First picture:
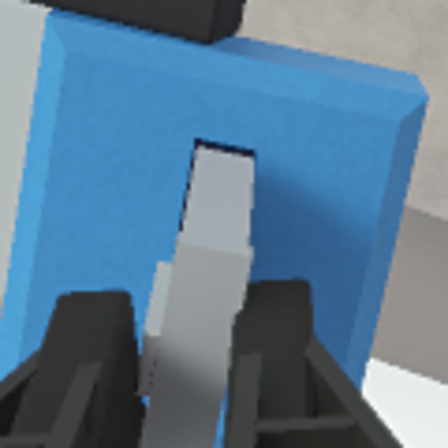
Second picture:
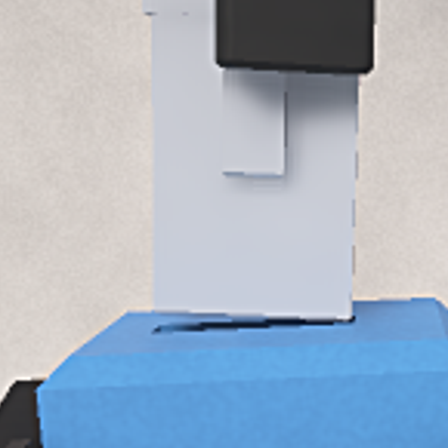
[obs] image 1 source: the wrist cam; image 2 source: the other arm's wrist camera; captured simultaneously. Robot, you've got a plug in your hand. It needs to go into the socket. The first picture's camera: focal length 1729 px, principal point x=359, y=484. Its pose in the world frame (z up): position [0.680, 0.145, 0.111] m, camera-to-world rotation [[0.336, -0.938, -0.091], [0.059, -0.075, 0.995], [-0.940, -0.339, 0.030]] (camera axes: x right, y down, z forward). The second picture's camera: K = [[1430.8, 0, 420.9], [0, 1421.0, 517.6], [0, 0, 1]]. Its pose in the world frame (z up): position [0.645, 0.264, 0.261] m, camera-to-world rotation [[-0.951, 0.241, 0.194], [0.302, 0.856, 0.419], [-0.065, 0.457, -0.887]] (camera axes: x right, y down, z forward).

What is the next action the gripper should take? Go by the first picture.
Swing the plug's rear end 5° toward the top of the picture, pivoting on its tip. Then guide it straight in.

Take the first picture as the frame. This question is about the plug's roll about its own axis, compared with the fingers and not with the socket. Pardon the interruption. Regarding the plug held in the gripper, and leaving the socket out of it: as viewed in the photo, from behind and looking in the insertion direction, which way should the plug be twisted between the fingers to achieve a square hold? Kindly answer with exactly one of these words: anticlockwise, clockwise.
anticlockwise

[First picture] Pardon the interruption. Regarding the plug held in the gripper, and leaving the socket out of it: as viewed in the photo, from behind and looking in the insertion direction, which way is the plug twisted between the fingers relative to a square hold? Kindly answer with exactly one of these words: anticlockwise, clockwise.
clockwise
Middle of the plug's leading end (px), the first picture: x=207, y=249
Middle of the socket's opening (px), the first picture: x=207, y=246
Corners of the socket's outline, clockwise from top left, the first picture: x=195, y=137, x=258, y=151, x=219, y=350, x=158, y=339
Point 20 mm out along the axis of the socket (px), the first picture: x=199, y=307
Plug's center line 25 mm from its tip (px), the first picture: x=193, y=356
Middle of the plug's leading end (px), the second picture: x=254, y=314
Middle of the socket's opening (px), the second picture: x=255, y=324
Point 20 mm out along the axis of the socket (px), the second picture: x=238, y=102
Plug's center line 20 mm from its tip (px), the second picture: x=257, y=92
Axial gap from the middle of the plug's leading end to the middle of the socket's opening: 0.9 mm
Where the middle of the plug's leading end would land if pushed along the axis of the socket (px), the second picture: x=255, y=324
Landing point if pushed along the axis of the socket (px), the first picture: x=207, y=246
